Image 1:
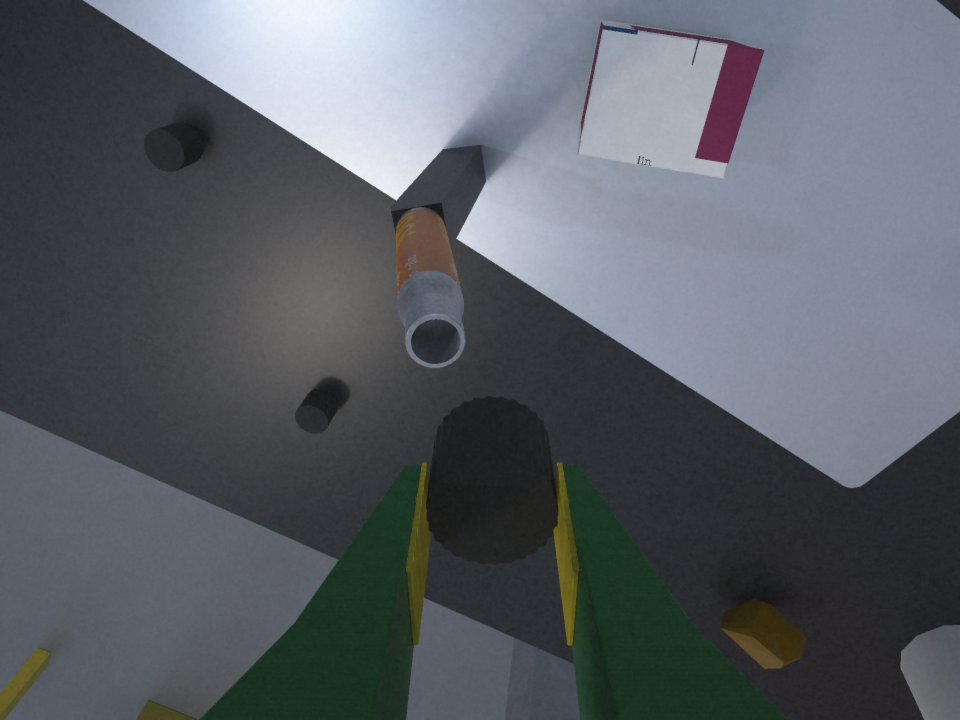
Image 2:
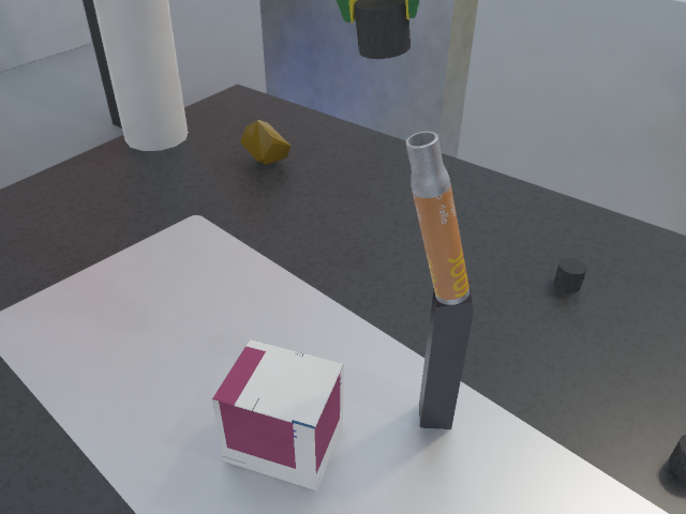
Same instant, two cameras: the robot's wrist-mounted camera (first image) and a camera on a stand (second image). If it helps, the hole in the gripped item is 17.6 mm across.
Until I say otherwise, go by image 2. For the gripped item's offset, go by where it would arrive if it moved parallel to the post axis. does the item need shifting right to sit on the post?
yes
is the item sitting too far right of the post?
no
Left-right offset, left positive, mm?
8 mm
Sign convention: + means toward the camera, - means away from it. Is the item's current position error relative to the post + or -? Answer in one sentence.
The error is -.
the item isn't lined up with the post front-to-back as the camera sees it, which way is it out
back, away from the camera
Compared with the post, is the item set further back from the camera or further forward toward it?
Further back
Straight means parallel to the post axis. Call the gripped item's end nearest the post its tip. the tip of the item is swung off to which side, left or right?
left
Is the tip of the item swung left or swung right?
It's swung left.
